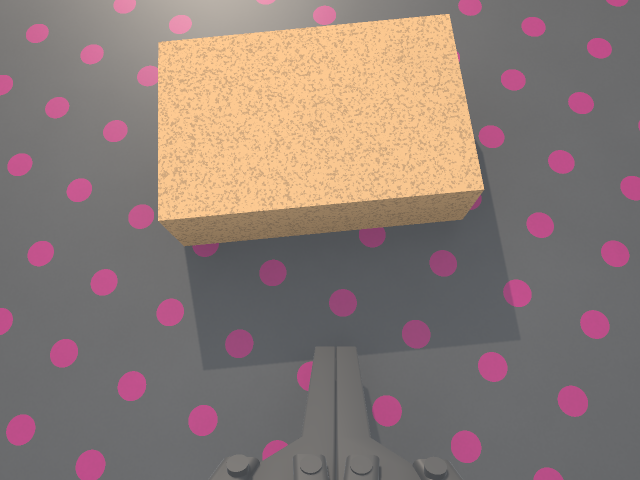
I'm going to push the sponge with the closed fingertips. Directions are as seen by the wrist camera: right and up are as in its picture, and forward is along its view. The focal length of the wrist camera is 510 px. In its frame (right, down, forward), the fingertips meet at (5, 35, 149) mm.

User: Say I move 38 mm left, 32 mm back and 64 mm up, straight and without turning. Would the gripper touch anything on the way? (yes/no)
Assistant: no
